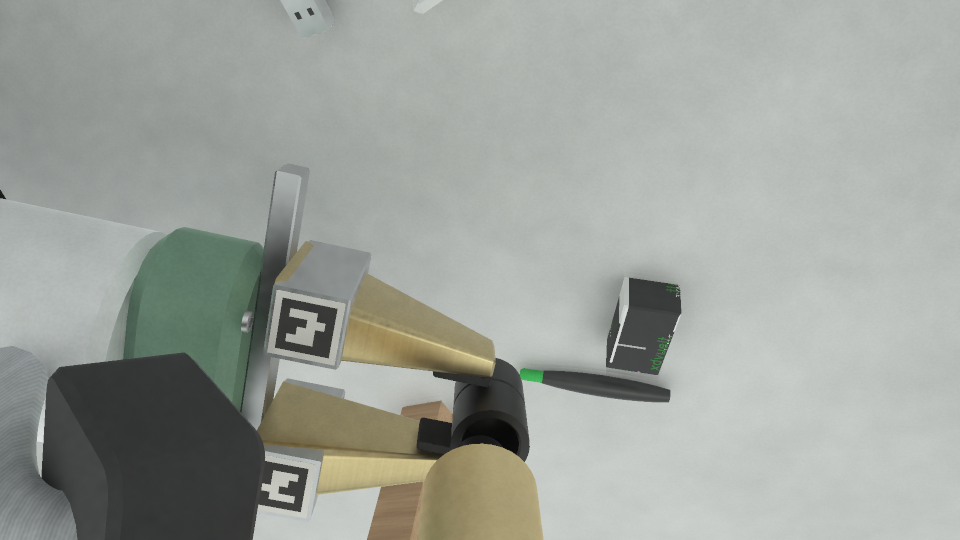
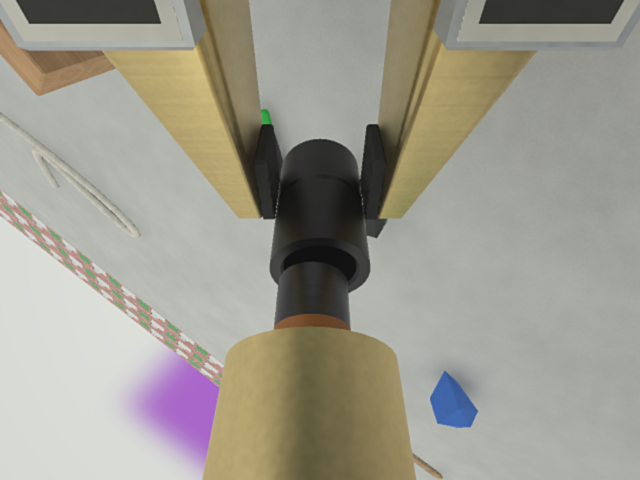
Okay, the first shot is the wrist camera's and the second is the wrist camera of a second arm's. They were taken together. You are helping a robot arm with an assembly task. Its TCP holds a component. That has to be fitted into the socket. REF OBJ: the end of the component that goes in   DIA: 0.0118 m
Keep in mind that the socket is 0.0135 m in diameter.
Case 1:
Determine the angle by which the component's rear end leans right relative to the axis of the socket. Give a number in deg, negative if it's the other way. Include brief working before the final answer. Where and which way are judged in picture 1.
Tip at [479, 456]
20 mm back along its center line: [479, 510]
If it were straight, that would be at [479, 510]
The difference has a component of 0.0 px left
At about 4.92 px/mm, that's 0.0 / 4.92 = 0.0 mm
Its rear end leans asin(0.0 / 20) = 0° that way
Answer: 0

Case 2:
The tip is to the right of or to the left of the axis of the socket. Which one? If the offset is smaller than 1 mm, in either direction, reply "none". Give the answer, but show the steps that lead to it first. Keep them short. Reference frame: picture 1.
Tip at [479, 456], socket at [490, 445]
Gap along the axis ≈ 3.8 mm
Pushed straight in, it lands at [479, 448]
Its miss has a component of 10.2 px left
Scale that way ≈ 4.28 px/mm
Offset = 10.2 / 4.28 = 2.4 mm
Answer: Left

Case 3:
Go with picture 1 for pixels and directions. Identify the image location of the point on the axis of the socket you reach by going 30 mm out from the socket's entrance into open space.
[492, 526]

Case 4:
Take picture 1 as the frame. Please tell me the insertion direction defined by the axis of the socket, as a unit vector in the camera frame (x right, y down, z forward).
[0.00, -0.30, 0.95]

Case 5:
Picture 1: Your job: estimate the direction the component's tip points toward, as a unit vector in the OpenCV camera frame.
[0.00, -0.30, 0.95]

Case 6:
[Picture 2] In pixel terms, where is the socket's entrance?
[319, 271]

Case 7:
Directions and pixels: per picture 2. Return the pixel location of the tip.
[313, 281]

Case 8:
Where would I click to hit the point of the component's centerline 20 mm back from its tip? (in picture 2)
[311, 407]

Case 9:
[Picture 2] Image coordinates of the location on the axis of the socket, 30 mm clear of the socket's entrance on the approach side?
[319, 466]

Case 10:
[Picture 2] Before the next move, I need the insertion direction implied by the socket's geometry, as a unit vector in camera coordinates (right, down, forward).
[0.00, -0.75, 0.67]

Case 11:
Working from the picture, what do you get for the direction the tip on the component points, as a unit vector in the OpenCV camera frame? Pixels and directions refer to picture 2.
[0.00, -0.75, 0.67]

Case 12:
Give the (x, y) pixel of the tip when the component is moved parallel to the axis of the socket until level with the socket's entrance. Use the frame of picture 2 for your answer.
[313, 264]

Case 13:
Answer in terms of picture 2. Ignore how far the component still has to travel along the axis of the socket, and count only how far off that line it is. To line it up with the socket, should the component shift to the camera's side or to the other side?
the other side

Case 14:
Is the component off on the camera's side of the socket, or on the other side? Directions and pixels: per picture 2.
the camera's side
